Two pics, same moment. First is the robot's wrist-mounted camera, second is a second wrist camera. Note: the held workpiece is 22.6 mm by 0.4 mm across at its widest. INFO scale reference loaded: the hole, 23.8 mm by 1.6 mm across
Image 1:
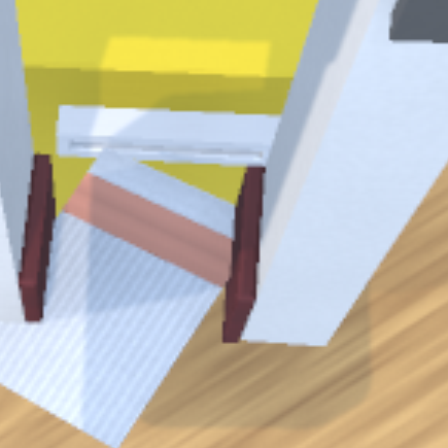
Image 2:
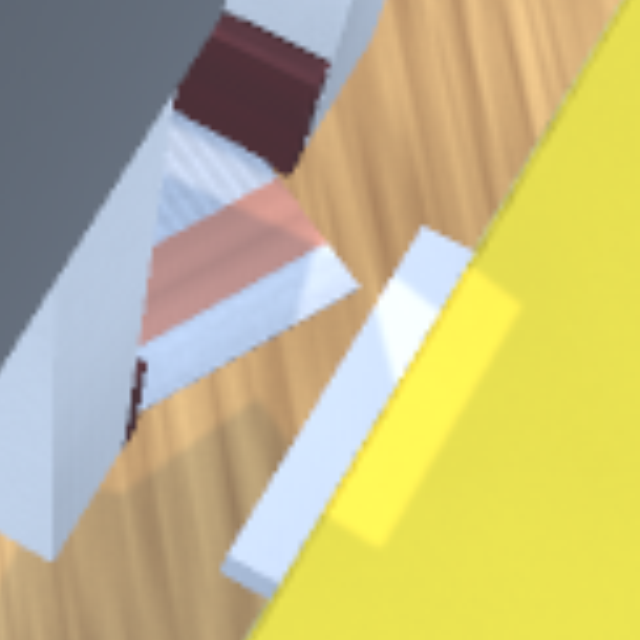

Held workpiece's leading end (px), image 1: (183, 182)
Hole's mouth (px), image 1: (165, 150)
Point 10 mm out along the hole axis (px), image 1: (158, 223)
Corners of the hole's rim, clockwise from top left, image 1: (71, 142), (261, 152), (259, 159), (72, 149)
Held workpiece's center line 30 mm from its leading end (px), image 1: (48, 383)
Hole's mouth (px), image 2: (320, 399)
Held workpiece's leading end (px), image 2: (226, 363)
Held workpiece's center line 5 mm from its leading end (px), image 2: (185, 306)
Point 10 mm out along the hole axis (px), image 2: (196, 333)
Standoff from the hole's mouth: 6.7 mm
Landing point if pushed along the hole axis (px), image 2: (312, 409)
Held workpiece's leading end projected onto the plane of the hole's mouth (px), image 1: (187, 133)
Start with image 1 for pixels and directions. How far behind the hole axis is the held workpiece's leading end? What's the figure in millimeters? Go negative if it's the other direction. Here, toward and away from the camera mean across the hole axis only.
-4.4
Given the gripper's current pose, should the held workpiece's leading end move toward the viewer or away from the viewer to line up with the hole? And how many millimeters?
Away, 4.4 mm
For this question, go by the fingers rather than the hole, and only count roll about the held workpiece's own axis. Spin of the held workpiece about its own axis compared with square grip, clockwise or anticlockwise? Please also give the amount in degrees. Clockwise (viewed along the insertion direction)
Anticlockwise, 8.6 deg
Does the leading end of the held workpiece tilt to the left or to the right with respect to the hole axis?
Right
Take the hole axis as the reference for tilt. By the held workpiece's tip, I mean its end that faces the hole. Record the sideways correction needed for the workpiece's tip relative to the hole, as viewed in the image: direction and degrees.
Left, 27.0°
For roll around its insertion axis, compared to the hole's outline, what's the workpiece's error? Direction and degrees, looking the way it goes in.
Counterclockwise 8.5°
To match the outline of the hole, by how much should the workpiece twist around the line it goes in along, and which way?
Clockwise, 8.5°.
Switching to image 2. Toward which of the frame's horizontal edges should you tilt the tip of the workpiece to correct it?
Toward the top edge
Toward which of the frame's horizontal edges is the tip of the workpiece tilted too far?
Toward the bottom edge
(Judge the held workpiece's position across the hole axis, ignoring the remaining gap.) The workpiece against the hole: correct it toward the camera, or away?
away
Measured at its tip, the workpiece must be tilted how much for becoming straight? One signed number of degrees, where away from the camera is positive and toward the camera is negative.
+10.0°
